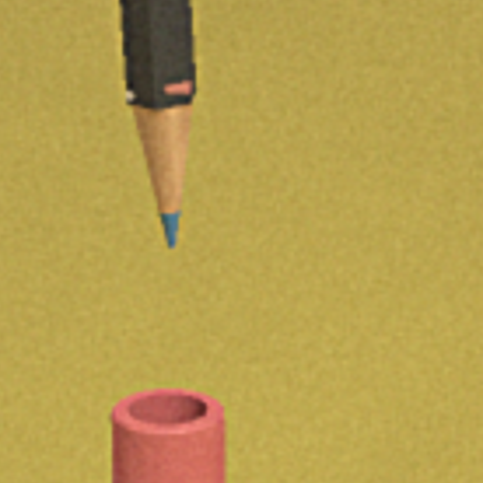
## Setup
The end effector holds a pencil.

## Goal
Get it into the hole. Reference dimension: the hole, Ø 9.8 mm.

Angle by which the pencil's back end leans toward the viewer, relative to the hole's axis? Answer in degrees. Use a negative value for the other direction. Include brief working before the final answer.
Bottom at [171, 246]
30 mm back along its center line: [156, 10]
If it were straight, that would be at [168, 6]
The difference has a component of 3.6 px toward the viewer
At about 2.6 px/mm, that's 3.6 / 2.6 = 1.4 mm
Its back end leans asin(1.4 / 30) = 3° that way, so its bottom points away from the viewer
=> 3
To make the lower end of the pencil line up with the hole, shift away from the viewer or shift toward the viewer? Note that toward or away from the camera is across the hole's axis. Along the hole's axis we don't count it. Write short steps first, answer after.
Bottom at [171, 246], hole at [167, 409]
Gap along the axis ≈ 21.8 mm
Pushed straight in, it lands at [174, 415]
Its miss has a component of 6.1 px toward the viewer
Scale that way ≈ 3.21 px/mm
Offset = 6.1 / 3.21 = 1.9 mm
=> away
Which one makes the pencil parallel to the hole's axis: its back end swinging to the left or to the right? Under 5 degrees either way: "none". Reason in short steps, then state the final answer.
Bottom at [171, 246]
30 mm back along its center line: [156, 10]
If it were straight, that would be at [168, 6]
The difference has a component of 12.4 px to the left
At about 8.56 px/mm, that's 12.4 / 8.56 = 1.4 mm
Its back end leans asin(1.4 / 30) = 3° that way, so its bottom points to the right
=> none
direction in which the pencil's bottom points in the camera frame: [0.05, 0.93, 0.36]
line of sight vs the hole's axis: 67 degrees
